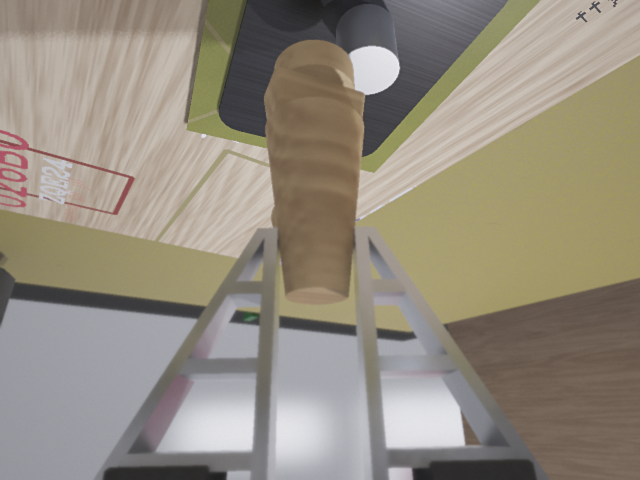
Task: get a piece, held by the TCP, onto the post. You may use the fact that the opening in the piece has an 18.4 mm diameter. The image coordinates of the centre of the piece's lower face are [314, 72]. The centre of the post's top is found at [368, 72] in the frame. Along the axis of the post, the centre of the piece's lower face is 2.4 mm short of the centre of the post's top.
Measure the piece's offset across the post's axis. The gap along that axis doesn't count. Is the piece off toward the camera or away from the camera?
toward the camera
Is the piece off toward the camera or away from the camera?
toward the camera
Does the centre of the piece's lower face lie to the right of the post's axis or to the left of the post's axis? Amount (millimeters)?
Left, 15.9 mm
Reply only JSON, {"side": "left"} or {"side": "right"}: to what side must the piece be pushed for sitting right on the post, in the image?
{"side": "right"}
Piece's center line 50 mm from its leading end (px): [316, 229]
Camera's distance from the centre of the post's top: 13.0 cm
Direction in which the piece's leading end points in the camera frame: [-0.02, -0.92, 0.40]
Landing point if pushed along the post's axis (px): [313, 66]
